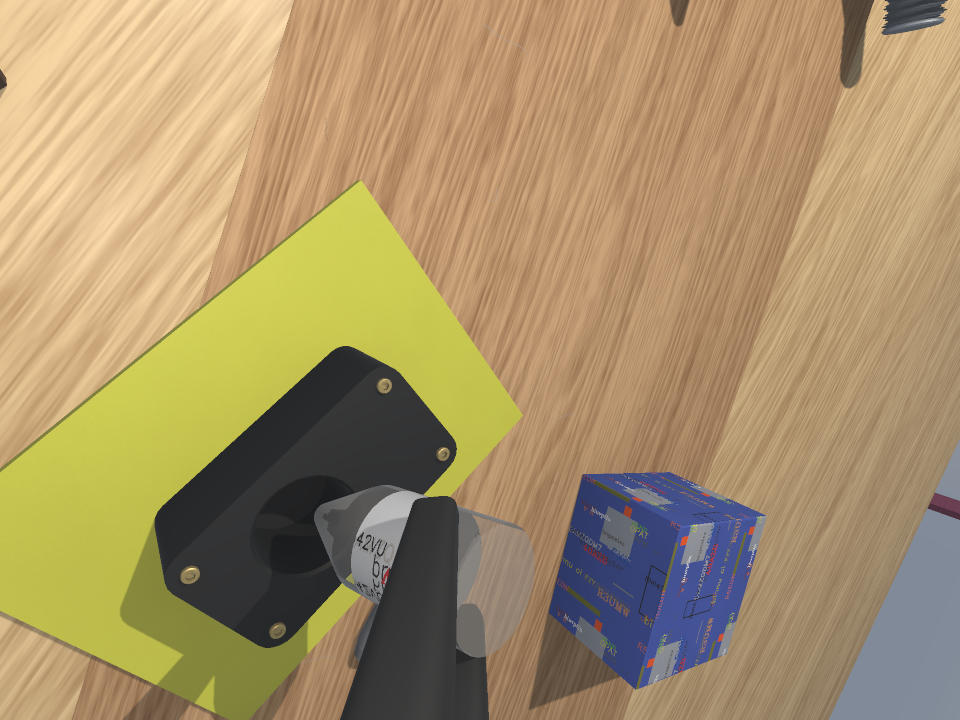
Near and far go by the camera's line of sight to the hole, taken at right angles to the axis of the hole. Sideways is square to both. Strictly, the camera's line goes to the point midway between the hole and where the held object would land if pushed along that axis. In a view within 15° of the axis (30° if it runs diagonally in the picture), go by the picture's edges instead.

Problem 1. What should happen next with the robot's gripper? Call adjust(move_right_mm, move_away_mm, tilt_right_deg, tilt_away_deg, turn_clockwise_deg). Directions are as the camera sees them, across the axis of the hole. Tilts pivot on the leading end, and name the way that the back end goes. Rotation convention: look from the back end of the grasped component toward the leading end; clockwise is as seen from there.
adjust(-4.8, 0.8, -16, 0, 0)

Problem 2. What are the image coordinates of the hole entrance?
[308, 527]

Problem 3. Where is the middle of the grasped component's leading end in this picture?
[324, 515]

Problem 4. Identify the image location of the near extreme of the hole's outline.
[281, 491]

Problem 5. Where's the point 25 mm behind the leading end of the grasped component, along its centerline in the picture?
[385, 541]

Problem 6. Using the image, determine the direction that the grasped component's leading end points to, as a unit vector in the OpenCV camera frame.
[-0.74, -0.05, 0.67]

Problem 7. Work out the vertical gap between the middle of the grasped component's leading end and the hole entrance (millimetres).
1.0

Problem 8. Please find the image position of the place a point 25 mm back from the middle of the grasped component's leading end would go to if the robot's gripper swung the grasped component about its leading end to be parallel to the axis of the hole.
[361, 564]

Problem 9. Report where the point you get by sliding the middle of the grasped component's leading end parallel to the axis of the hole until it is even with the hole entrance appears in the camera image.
[323, 513]
